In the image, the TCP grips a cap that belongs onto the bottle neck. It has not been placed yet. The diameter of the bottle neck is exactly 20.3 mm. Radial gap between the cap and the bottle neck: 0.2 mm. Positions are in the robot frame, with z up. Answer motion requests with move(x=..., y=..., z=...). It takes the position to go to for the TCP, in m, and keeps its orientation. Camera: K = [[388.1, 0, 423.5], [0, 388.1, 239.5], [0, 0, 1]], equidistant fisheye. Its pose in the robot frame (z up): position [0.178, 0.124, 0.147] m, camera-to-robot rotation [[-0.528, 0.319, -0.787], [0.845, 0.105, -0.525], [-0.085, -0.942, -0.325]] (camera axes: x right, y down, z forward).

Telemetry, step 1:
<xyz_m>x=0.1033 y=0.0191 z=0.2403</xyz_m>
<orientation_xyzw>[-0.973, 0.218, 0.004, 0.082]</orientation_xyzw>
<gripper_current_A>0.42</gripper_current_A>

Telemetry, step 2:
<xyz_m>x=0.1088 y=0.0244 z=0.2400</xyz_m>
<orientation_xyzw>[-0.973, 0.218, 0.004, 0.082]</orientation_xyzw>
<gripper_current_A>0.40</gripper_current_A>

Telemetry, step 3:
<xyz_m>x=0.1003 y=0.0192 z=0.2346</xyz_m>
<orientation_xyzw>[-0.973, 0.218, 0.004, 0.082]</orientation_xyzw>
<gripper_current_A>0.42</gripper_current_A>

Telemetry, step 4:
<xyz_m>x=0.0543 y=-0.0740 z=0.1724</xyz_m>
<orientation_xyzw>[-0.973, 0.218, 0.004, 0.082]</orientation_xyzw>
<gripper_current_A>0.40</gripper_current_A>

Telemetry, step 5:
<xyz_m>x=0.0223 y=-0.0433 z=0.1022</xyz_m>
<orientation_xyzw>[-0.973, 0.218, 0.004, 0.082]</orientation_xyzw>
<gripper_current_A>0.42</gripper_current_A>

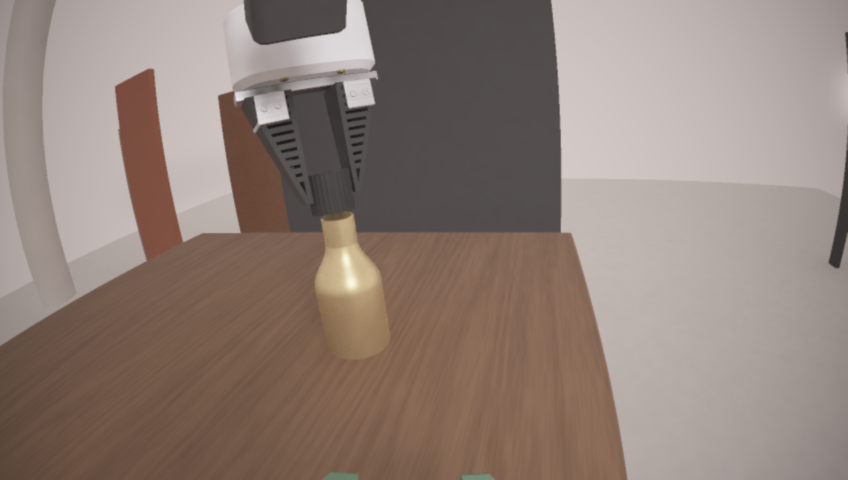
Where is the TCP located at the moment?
x=0.0223 y=-0.0433 z=0.1022
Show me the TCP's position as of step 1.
x=0.1033 y=0.0191 z=0.2403
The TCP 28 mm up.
move(x=0.0223, y=-0.0433, z=0.1302)
